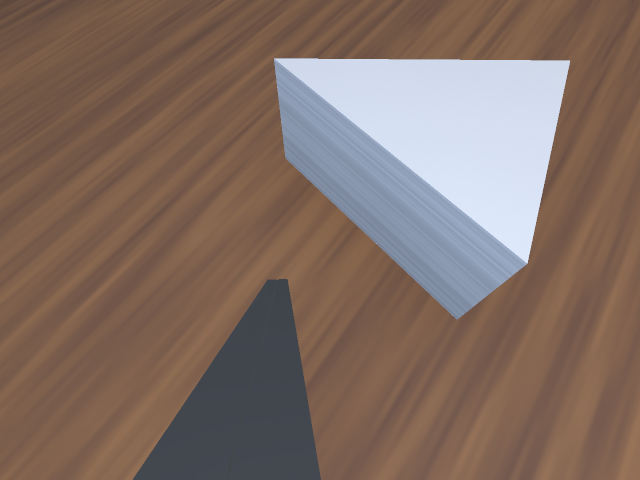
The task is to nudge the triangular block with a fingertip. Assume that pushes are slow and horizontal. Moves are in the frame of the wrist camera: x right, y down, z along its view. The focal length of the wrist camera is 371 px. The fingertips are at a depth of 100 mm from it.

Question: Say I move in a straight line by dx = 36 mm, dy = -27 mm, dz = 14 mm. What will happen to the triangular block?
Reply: It slides along with almost no turn.

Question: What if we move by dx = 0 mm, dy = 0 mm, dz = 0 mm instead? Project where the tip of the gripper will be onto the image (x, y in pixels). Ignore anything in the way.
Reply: (277, 295)
